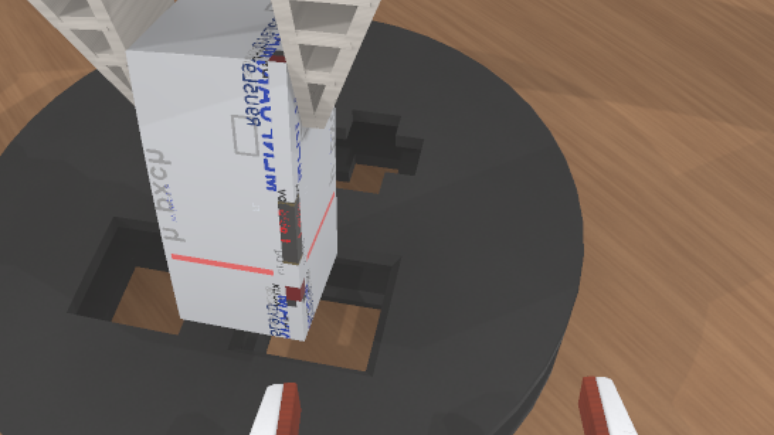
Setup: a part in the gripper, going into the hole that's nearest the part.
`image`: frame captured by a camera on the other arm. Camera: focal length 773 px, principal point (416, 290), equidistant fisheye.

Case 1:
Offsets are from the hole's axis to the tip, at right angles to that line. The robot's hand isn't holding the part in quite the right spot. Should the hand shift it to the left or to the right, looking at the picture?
It should shift it to the right.
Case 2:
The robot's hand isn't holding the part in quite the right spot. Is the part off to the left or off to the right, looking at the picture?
It's off to the left.
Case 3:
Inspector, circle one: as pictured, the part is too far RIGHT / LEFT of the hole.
Left
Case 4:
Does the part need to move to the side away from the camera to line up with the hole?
Yes
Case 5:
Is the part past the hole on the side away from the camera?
No
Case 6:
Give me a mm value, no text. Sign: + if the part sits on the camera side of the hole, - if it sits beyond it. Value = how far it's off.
2.0
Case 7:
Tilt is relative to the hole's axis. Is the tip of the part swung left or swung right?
It's swung left.
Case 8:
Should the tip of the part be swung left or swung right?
It should be swung right.
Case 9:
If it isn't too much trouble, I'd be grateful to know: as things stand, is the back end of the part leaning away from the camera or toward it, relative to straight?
Away
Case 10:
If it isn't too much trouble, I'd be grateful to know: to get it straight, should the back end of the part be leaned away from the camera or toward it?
Toward
